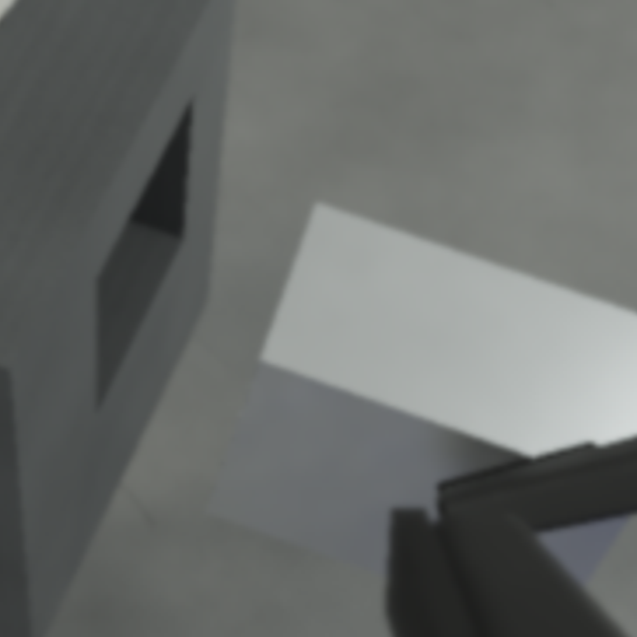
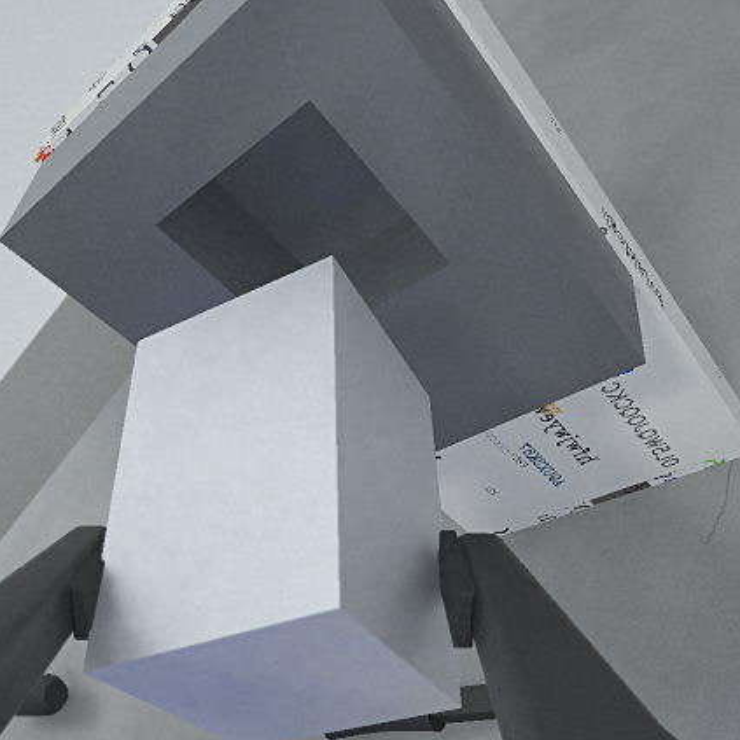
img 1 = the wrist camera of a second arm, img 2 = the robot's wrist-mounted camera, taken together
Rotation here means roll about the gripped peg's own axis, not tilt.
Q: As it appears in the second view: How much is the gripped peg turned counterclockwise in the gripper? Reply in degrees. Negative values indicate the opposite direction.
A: 28
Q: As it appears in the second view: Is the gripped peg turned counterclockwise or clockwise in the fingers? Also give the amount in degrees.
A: Counterclockwise, 28°
